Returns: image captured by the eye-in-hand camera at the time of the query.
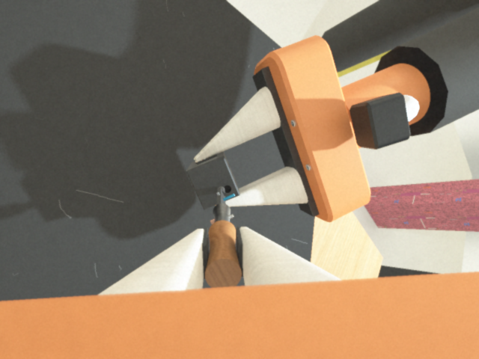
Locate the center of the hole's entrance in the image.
(227, 189)

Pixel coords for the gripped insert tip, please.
(221, 189)

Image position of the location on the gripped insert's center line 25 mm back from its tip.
(221, 201)

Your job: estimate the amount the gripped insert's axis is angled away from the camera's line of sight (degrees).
16

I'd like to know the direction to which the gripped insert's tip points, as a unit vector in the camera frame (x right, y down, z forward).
[-0.08, -0.27, 0.96]

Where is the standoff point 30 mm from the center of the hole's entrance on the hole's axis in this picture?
(228, 201)

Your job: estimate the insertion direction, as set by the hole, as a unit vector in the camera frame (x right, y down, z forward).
[-0.08, -0.23, 0.97]

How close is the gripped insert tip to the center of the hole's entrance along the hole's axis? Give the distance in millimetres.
Hard to tell from nearly end-on: roughly 0 to 3 mm. A look from the side would settle it.

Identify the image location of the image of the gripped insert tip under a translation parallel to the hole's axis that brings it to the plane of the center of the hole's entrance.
(221, 189)

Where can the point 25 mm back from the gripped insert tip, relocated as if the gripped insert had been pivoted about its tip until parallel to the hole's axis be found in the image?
(221, 199)

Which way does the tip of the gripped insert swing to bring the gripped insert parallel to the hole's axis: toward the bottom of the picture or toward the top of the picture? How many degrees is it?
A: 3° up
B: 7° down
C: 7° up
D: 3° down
D

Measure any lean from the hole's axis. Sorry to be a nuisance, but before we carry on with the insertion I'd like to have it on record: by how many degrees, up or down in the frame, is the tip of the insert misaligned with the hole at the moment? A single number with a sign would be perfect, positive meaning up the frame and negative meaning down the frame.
+3°
